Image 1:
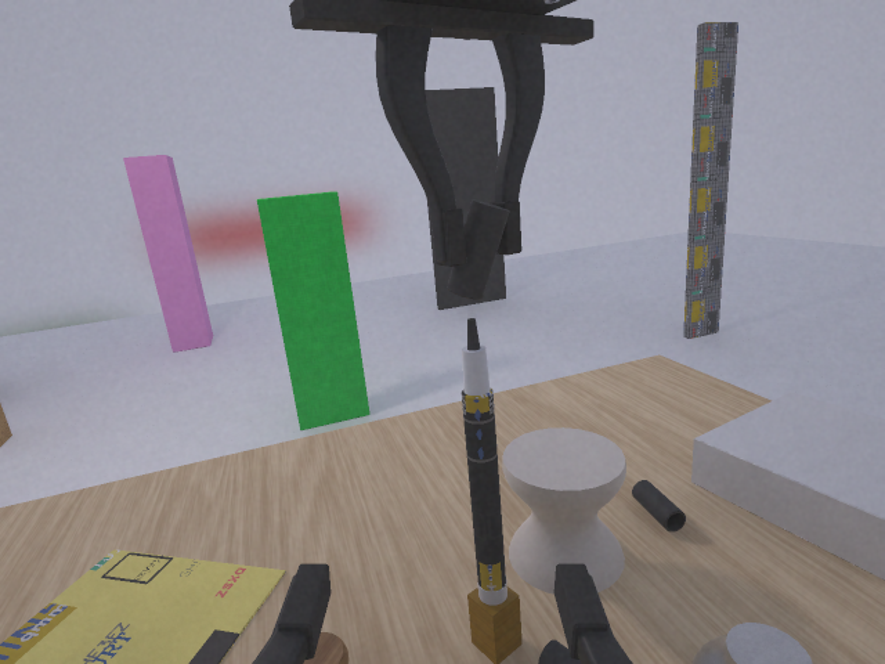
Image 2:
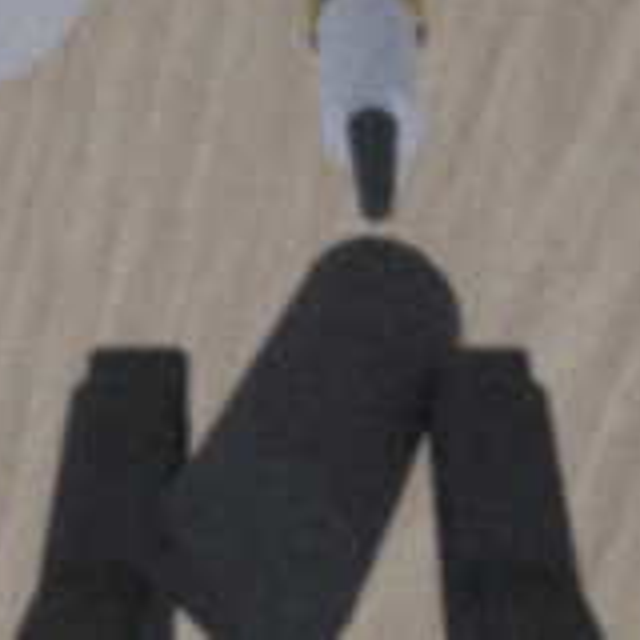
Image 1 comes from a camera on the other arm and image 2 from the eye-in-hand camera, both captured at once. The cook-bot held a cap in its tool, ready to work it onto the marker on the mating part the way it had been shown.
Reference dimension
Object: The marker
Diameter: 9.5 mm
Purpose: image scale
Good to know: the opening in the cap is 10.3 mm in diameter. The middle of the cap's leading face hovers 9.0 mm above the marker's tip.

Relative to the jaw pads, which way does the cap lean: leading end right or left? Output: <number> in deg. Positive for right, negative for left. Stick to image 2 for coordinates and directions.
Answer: 16
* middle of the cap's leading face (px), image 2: (381,315)
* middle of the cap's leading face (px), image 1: (464,292)
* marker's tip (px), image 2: (377,208)
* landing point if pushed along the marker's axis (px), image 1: (466,317)
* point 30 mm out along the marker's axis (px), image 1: (464,232)
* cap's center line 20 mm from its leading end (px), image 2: (307,459)
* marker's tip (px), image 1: (471,319)
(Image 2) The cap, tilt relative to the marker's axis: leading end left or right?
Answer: right
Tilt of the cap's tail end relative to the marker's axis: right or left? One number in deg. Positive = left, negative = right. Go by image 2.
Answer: 16
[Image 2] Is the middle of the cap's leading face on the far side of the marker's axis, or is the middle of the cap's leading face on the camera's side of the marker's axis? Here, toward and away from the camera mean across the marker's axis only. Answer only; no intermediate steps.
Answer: far side
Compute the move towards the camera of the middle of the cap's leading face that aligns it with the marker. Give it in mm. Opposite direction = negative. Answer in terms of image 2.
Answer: 3
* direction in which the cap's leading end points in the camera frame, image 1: [-0.27, 0.91, 0.31]
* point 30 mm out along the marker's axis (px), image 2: (394,505)
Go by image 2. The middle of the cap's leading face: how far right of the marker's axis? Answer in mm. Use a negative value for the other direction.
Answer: 0
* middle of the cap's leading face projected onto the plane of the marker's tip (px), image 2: (376,238)
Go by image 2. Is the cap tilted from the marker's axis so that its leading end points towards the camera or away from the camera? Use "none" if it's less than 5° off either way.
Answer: away
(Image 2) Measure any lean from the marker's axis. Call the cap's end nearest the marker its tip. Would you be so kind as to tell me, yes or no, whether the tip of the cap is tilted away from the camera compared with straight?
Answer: Yes
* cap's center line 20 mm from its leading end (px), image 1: (481,236)
